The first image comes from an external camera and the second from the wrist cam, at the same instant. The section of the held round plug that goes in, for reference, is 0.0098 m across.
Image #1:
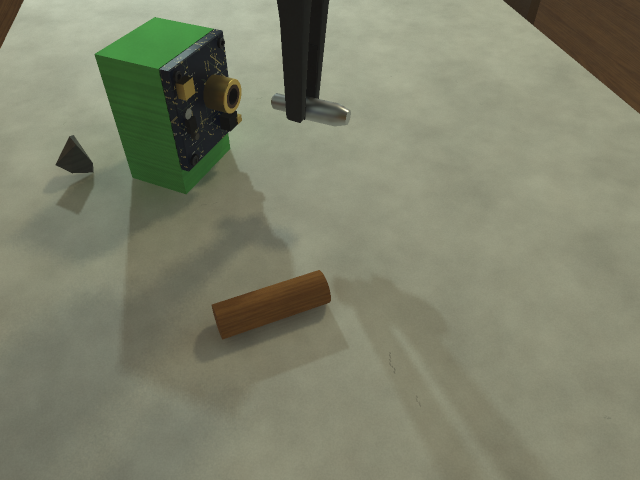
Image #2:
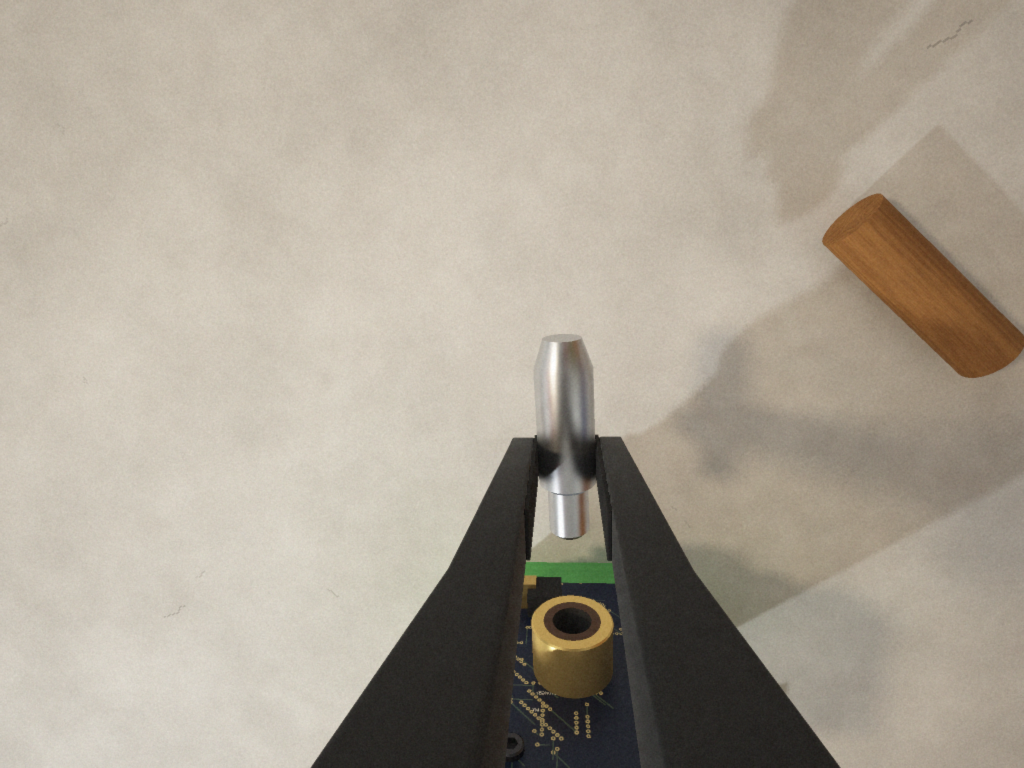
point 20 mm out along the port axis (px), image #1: (260, 103)
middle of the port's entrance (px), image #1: (233, 96)
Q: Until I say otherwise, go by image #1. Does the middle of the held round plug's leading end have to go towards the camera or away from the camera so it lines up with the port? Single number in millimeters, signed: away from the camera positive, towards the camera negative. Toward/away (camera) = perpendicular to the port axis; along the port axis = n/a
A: 1.9
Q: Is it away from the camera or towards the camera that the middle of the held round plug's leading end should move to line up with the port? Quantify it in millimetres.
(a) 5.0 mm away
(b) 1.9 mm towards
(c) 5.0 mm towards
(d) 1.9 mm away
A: d
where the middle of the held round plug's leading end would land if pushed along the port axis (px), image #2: (571, 630)
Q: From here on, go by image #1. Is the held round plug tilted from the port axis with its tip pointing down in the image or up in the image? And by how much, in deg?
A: 0 deg
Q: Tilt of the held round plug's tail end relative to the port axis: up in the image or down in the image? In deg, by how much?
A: 0 deg
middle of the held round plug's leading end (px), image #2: (569, 532)
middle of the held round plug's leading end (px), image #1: (273, 100)
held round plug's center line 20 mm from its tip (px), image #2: (566, 457)
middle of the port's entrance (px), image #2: (572, 620)
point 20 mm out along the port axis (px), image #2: (570, 555)
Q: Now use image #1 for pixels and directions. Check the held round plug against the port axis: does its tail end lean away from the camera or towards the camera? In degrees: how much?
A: 1 deg away
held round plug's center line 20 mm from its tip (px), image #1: (303, 107)
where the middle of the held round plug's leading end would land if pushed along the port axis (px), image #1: (232, 91)
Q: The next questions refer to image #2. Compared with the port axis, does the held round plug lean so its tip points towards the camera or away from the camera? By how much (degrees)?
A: 0 deg
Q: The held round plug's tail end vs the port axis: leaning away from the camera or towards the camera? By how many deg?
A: 0 deg
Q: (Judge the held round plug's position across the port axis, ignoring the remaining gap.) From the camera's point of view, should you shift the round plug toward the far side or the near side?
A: The far side
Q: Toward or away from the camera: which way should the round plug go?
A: Away from the camera
